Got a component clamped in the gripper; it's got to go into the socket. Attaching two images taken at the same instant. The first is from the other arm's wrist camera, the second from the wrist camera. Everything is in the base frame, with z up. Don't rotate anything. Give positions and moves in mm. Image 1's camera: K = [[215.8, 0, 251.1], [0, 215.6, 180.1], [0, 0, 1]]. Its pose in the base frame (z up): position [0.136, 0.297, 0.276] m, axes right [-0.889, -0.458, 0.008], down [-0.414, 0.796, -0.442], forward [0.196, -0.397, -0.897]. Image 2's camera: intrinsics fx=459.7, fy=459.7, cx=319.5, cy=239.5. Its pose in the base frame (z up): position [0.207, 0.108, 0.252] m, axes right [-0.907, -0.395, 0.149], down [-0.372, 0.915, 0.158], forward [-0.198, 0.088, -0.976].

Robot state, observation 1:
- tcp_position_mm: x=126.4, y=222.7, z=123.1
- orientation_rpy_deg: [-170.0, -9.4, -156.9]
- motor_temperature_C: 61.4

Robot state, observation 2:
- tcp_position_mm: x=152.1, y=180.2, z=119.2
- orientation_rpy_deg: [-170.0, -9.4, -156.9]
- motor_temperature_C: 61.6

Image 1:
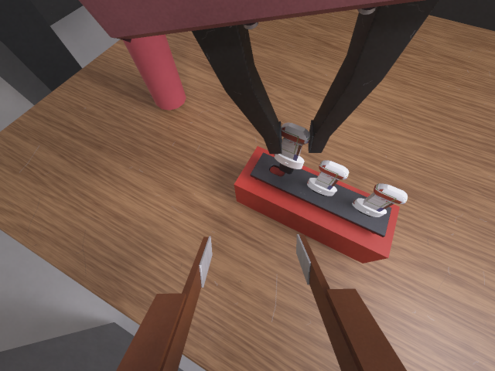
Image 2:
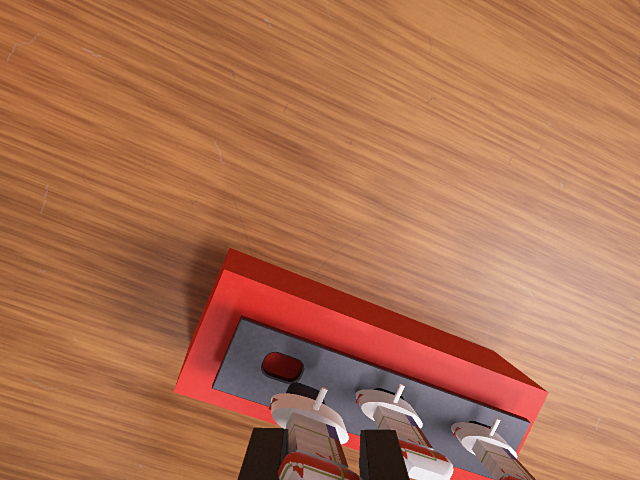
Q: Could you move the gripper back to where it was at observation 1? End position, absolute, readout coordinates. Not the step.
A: x=126.4, y=222.7, z=123.1
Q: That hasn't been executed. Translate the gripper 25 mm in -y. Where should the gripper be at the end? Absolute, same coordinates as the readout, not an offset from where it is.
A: x=152.1, y=155.2, z=119.2
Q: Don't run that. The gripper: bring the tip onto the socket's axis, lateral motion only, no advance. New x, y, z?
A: x=161.3, y=177.8, z=119.2
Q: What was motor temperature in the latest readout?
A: 61.6 C
